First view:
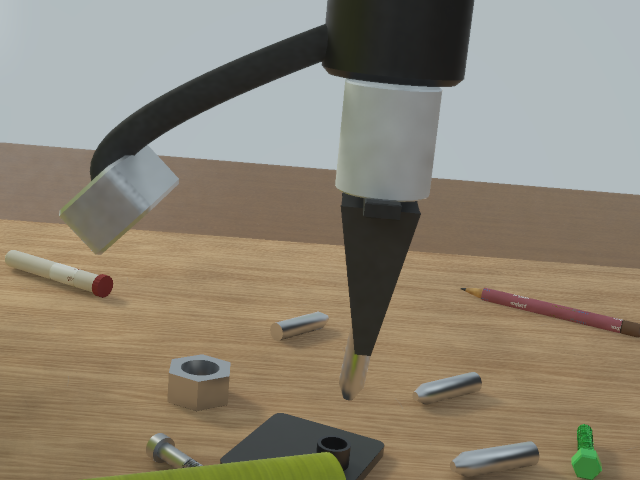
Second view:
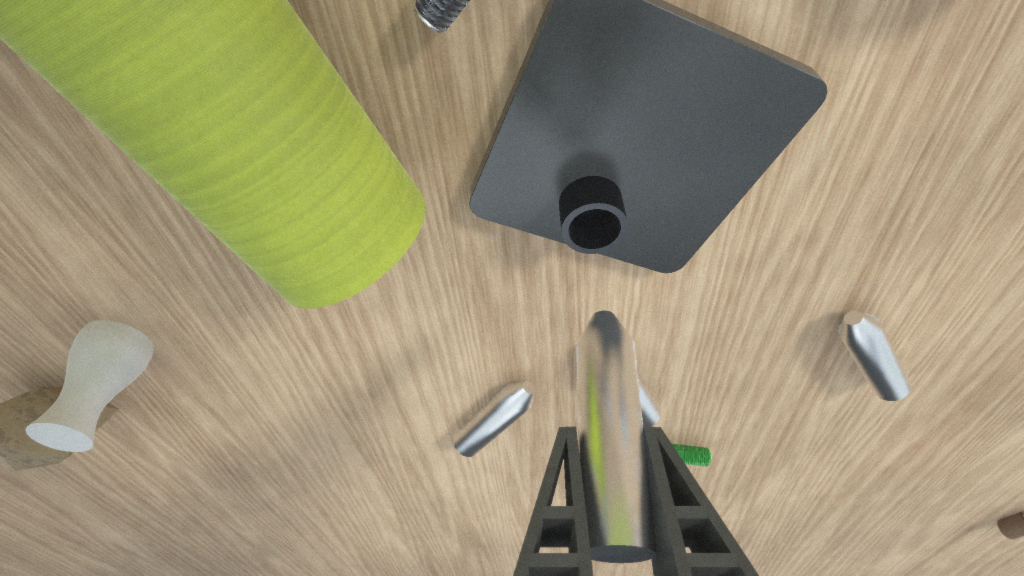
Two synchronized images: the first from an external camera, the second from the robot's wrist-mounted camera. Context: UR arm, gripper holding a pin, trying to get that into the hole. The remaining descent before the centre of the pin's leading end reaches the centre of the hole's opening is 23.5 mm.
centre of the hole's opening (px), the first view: [334, 443]
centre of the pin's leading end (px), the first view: [348, 397]
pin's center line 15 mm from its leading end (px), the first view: [354, 368]
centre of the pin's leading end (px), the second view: [603, 317]
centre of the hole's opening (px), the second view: [594, 229]
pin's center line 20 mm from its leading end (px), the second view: [609, 403]
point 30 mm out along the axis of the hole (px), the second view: [609, 328]
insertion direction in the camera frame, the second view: [0.00, -0.72, 0.69]
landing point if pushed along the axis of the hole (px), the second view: [592, 243]
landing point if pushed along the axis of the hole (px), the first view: [343, 444]
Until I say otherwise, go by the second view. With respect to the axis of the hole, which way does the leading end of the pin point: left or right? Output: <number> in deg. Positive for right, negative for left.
4
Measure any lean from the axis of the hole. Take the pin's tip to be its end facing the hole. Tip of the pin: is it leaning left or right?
Right.
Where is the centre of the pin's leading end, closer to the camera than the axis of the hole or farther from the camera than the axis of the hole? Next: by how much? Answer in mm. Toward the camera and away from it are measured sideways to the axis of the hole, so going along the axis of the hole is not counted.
4.2 mm farther
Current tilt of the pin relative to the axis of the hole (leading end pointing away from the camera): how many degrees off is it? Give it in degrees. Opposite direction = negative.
-5
